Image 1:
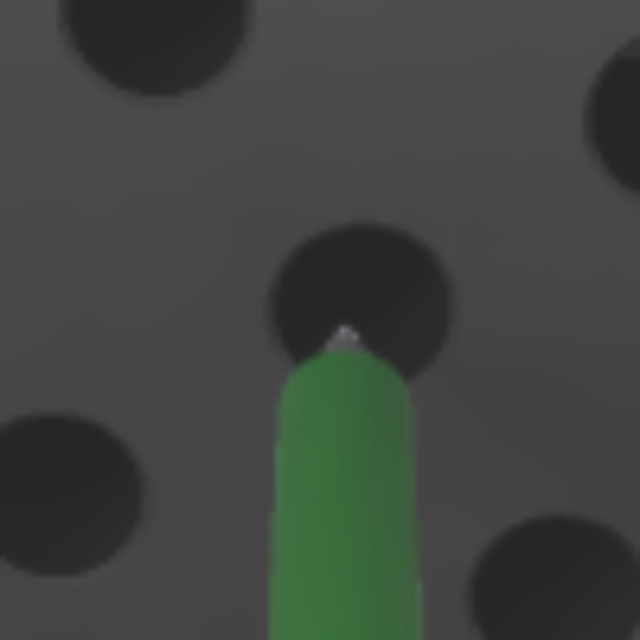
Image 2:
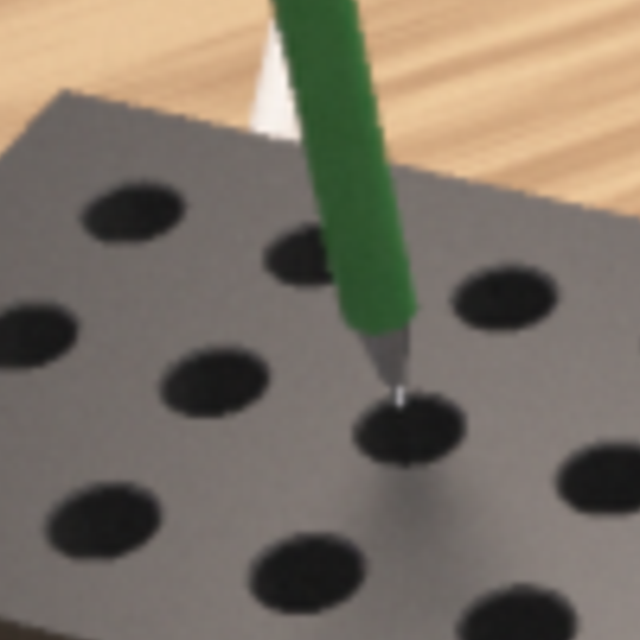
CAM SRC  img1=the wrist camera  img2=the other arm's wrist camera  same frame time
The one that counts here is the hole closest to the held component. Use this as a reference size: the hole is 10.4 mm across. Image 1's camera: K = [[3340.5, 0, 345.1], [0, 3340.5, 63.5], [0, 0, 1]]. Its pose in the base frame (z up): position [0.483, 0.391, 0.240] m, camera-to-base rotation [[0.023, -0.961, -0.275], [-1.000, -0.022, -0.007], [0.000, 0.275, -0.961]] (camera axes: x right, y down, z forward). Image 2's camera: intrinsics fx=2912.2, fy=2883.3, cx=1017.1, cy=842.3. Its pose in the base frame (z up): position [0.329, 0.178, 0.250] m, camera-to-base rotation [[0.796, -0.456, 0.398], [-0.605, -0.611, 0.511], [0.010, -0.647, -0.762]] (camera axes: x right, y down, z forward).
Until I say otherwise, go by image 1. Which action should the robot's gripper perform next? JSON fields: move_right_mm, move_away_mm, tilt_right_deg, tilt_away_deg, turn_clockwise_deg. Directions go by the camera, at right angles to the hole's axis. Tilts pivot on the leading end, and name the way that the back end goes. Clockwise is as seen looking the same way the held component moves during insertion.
{"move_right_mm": 1.1, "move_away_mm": -0.2, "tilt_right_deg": 0, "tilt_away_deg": -1, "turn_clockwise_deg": 0}
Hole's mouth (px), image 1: (363, 314)
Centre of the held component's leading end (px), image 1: (345, 333)
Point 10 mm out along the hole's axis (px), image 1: (364, 376)
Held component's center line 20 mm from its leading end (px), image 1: (345, 472)
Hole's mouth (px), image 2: (410, 428)
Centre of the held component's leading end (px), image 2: (399, 403)
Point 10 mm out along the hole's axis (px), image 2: (395, 351)
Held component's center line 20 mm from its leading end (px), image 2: (365, 243)
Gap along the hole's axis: 2.6 mm
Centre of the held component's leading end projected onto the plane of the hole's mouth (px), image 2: (403, 424)
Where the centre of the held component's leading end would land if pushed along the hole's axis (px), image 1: (345, 317)
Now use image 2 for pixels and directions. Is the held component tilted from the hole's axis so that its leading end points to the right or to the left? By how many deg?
1° right
